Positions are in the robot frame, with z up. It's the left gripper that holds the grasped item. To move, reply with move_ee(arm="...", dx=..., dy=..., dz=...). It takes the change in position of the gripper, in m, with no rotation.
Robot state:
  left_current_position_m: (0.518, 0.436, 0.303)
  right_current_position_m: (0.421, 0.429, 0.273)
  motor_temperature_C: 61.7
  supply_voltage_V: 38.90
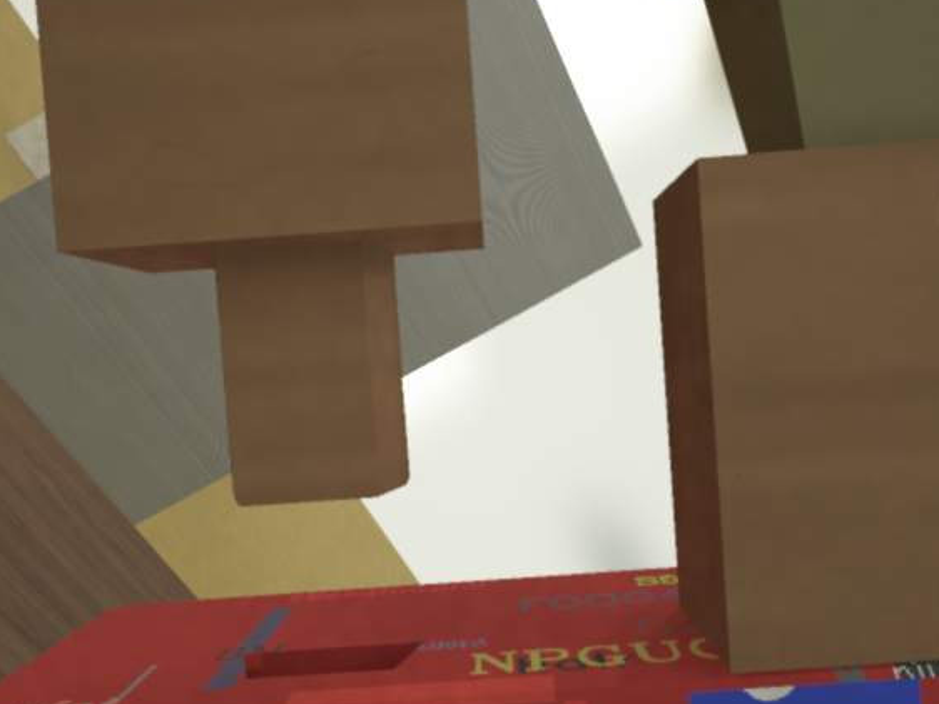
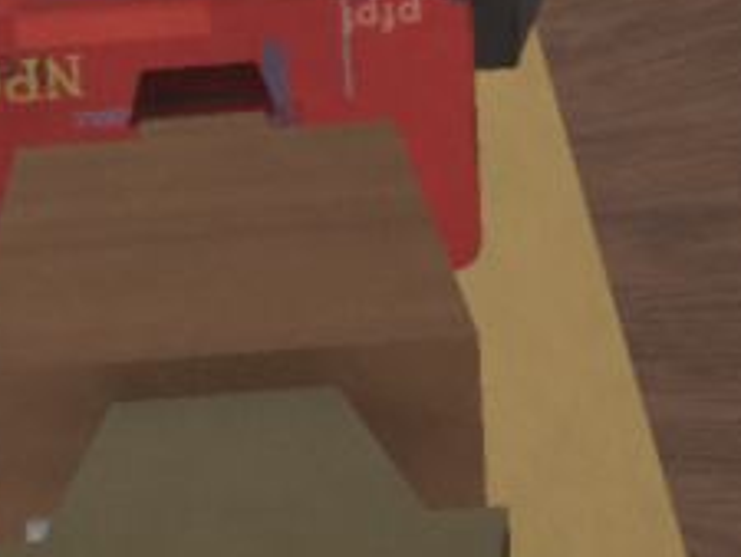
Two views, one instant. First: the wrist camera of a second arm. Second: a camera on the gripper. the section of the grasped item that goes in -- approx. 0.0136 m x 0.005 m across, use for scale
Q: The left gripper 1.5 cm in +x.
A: move_ee(arm="left", dx=0.015, dy=0.000, dz=0.000)
